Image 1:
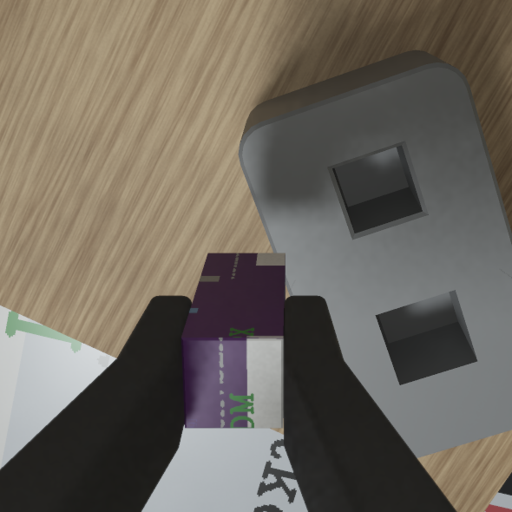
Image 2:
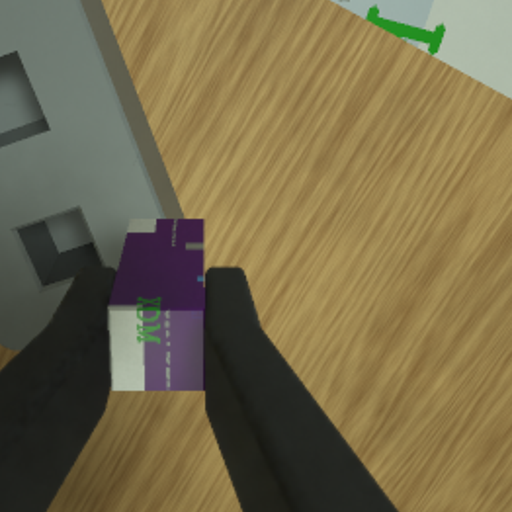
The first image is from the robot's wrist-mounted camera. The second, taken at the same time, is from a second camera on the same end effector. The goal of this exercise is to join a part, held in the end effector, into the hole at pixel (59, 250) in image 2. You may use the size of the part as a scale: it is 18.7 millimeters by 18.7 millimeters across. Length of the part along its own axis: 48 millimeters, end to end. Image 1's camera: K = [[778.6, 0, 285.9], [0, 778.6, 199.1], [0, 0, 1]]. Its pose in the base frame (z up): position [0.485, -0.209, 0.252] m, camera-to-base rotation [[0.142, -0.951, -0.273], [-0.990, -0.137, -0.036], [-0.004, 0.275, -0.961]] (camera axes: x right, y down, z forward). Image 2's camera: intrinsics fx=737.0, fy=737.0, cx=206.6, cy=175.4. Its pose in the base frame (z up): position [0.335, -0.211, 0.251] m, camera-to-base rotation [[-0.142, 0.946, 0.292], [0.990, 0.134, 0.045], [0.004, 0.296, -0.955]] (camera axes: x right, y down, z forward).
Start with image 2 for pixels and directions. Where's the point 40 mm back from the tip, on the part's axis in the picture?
(159, 331)
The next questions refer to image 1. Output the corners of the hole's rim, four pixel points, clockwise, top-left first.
(332, 169), (402, 146), (423, 212), (355, 235)
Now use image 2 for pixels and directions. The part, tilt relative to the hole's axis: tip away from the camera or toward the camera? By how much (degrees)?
Toward, 1°
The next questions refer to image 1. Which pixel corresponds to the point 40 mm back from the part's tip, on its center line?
(235, 365)
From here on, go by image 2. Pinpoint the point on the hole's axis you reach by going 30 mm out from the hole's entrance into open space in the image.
(38, 293)
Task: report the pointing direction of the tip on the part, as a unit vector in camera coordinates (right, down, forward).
[-0.01, -0.31, 0.95]
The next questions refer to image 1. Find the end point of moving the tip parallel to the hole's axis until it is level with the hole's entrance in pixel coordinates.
(253, 240)
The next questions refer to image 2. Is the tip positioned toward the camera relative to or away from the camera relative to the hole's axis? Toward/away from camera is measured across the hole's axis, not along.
Toward
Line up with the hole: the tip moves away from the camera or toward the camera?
Away
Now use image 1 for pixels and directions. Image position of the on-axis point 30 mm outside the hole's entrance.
(391, 223)
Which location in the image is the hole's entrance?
(378, 191)
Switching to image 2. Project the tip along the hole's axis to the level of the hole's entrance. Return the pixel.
(173, 205)
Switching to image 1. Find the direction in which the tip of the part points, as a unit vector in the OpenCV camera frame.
[0.01, -0.26, 0.96]
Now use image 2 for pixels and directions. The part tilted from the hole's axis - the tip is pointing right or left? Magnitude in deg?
0°
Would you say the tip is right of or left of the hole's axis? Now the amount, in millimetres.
Right, 29.2 mm
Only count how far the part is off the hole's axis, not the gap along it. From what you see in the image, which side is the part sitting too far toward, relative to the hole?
The right
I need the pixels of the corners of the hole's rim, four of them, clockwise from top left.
(15, 231), (77, 210), (102, 268), (42, 288)
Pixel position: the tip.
(167, 252)
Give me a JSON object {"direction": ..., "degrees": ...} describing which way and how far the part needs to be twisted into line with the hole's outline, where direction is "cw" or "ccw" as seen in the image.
{"direction": "ccw", "degrees": 19}
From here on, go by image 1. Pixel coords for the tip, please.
(247, 288)
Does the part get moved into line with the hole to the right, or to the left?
right
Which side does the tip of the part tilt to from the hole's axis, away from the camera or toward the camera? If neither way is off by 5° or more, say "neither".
neither
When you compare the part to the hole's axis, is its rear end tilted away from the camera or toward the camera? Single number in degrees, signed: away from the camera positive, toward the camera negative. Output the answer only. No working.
-1
